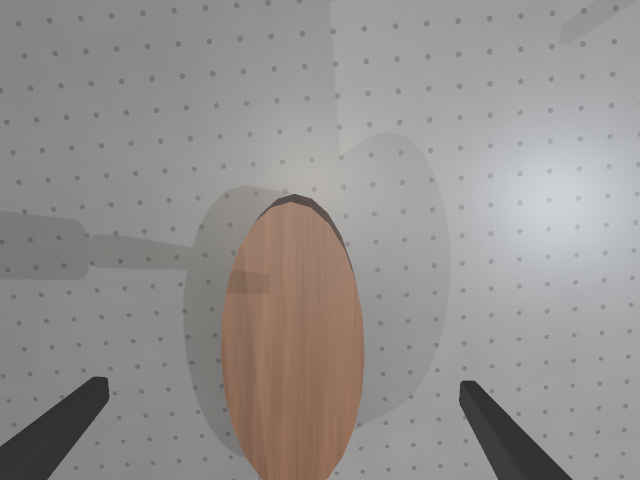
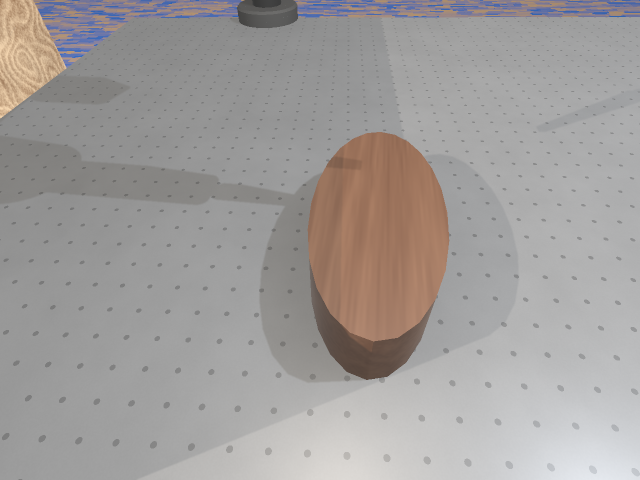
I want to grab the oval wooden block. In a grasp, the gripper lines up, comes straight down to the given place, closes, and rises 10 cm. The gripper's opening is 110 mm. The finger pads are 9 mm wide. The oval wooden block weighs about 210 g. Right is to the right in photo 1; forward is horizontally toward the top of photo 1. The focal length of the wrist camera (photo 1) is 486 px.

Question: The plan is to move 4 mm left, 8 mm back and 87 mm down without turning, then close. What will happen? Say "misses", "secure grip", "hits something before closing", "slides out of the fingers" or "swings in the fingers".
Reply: misses

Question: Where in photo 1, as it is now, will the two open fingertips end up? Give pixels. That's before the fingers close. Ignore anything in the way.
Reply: [177, 315] and [401, 317]

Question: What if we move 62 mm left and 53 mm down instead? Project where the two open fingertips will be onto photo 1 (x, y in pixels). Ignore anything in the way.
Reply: [13, 325] and [275, 328]

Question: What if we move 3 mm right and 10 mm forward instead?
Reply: [117, 359] and [472, 363]
